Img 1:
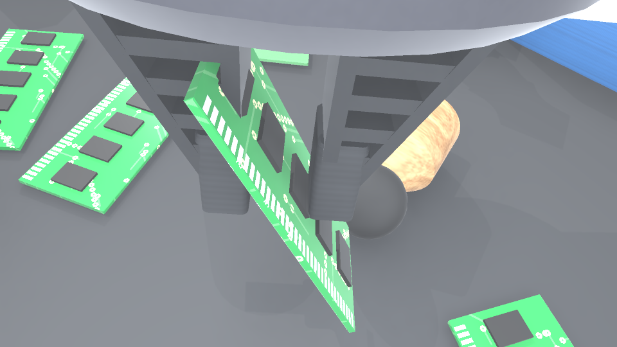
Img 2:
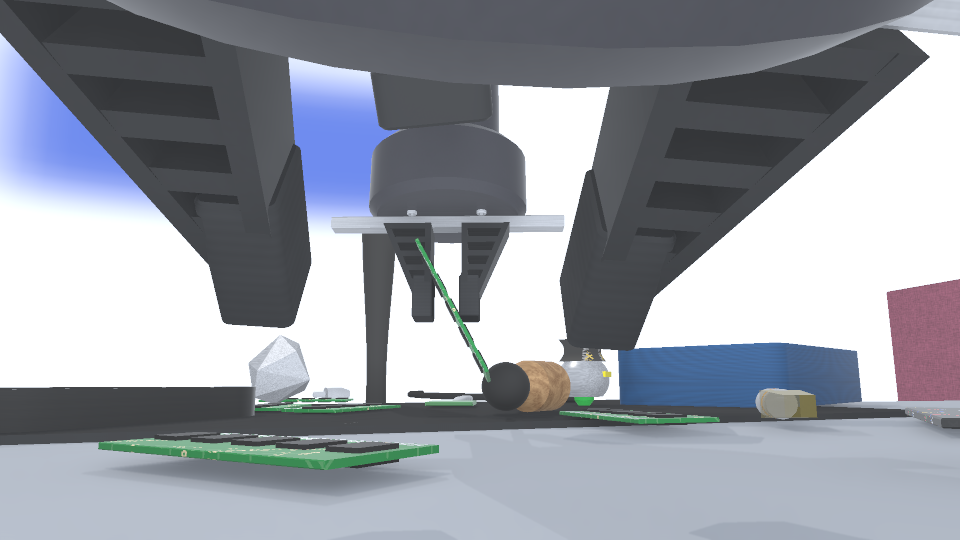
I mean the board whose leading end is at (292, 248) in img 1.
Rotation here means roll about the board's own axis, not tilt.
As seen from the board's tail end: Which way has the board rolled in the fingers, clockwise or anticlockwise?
Clockwise
